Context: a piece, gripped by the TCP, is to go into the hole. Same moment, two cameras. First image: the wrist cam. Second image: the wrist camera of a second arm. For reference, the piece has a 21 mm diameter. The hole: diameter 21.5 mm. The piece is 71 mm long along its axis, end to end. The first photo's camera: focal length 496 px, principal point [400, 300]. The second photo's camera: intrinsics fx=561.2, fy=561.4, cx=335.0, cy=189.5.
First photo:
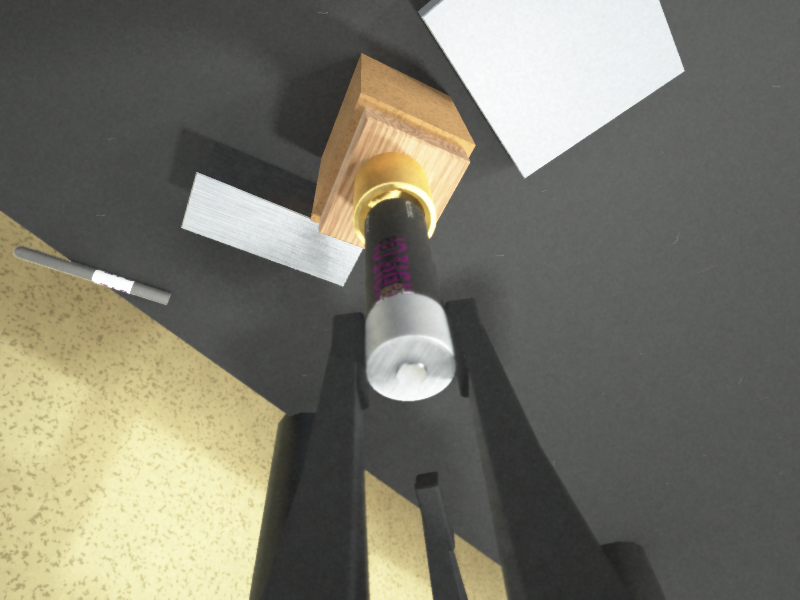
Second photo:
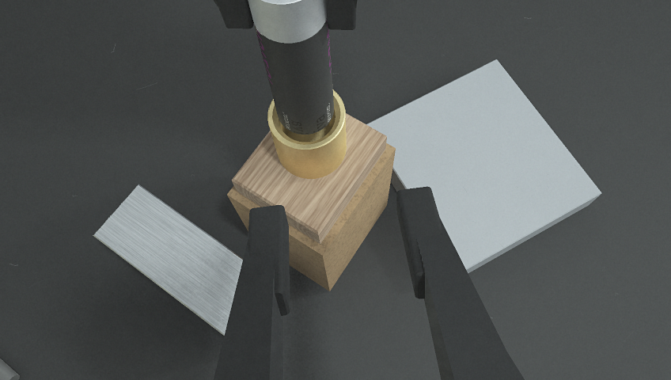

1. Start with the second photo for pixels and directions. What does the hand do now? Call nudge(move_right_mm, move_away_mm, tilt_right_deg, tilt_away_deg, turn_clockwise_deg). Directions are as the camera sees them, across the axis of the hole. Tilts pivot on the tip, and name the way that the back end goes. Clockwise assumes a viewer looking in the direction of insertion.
nudge(0.0, -0.2, 0, 0, 0)
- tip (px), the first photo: [395, 225]
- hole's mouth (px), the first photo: [395, 221]
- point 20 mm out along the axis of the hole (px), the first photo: [398, 251]
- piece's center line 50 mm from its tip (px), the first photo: [405, 316]
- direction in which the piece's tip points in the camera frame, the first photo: [-0.06, -0.60, 0.80]
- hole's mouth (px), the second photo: [306, 113]
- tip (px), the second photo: [305, 109]
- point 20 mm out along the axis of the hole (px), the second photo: [301, 84]
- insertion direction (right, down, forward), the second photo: [0.03, 0.37, 0.93]
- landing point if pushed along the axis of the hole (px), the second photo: [306, 113]
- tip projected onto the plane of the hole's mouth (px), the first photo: [394, 221]
